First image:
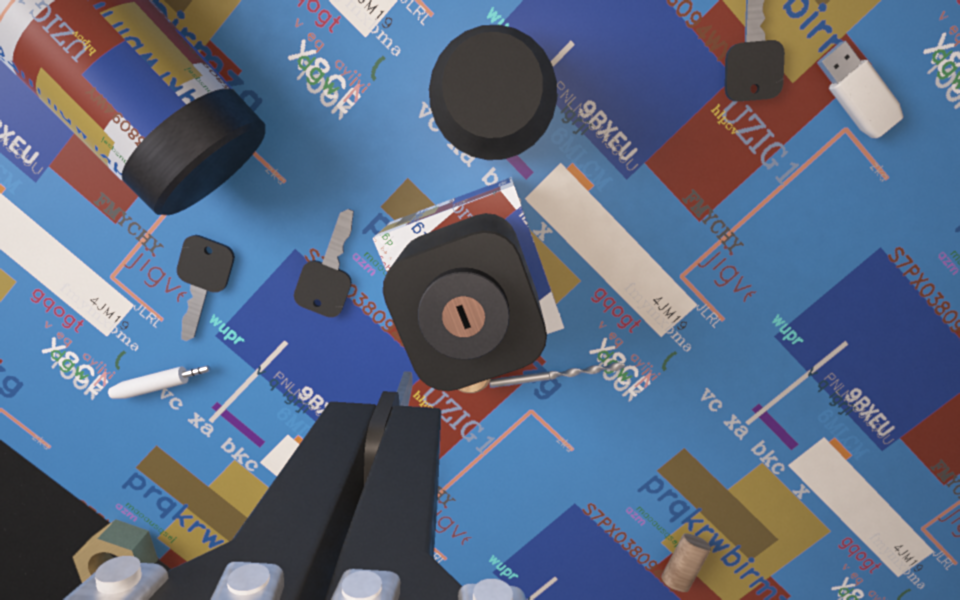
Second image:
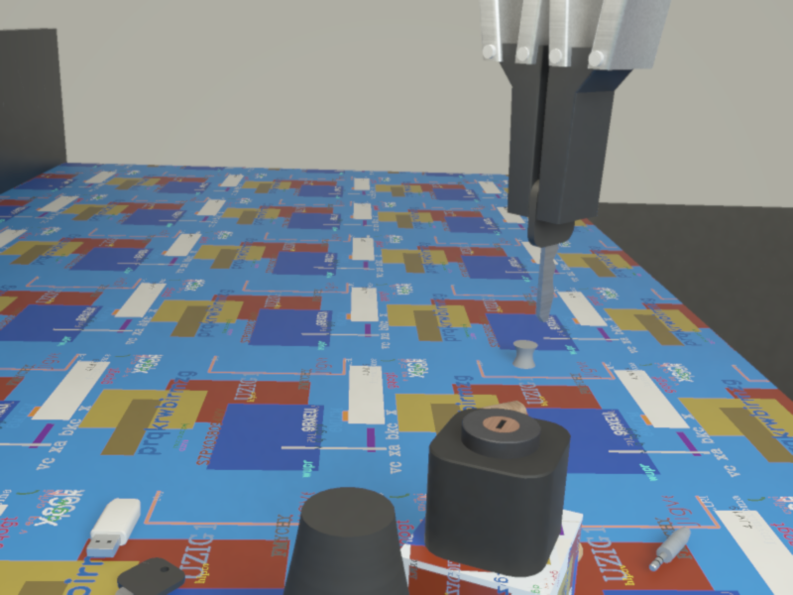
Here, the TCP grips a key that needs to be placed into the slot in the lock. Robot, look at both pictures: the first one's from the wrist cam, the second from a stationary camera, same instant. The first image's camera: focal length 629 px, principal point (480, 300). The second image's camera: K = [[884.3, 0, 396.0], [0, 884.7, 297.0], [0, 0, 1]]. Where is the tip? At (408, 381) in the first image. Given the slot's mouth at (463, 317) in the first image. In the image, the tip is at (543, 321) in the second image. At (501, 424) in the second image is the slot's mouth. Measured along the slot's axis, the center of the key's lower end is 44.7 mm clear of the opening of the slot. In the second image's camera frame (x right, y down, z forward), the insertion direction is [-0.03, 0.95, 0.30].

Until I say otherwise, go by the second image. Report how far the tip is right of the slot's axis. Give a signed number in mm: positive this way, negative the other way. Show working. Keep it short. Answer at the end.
Tip at (543, 321), slot at (501, 424)
Gap along the axis ≈ 44.7 mm
Pushed straight in, it lands at (533, 431)
Its miss has a component of 33.2 px right
Scale that way ≈ 2.63 px/mm
Offset = 33.2 / 2.63 = 12.6 mm
Answer: 12.6
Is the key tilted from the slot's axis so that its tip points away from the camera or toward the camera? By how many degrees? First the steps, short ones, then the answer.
If it were straight, the key would be seen about 71° from end-on
It's seen about 71° from end-on
Its back end leans 71 - 71 = 0°
Answer: 0 deg
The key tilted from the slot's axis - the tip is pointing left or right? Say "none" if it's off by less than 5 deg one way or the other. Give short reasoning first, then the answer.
Tip at (543, 321)
30 mm back along its center line: (550, 241)
If it were straight, that would be at (550, 241)
The difference has a component of 0.5 px left
At about 2.85 px/mm, that's 0.5 / 2.85 = 0.2 mm
Its back end leans asin(0.2 / 30) = 0° that way
Answer: none
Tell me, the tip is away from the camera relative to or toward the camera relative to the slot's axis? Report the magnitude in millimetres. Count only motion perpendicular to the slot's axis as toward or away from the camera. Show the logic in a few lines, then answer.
The second image: tip at (543, 321), slot at (501, 424)
The first image: tip at (408, 381), slot at (463, 317)
Let g be the gap along the axis, d the offset away from the second image's camera, and s the offset to the right in the second image
s ≈ 12.6 mm
In the second image it looks 38.8 mm out along the axis: 0.9 g + 0.43 d - 0.01 s = 38.8
In the first image it looks -11.6 mm across the axis (right is positive): 0.68 d - 0.73 s = -11.6
Solving: g = 44.9 mm, d = -3.5 mm
Answer: Toward, 3.5 mm
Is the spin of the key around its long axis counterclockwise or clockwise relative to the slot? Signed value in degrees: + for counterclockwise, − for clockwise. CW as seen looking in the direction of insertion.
-24
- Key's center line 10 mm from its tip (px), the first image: (403, 397)
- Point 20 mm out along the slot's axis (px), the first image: (460, 336)
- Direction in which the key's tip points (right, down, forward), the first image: [0.02, -0.27, 0.96]
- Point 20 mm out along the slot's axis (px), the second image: (504, 376)
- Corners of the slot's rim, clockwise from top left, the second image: (501, 419), (507, 420), (501, 429), (495, 428)
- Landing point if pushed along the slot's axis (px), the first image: (426, 328)
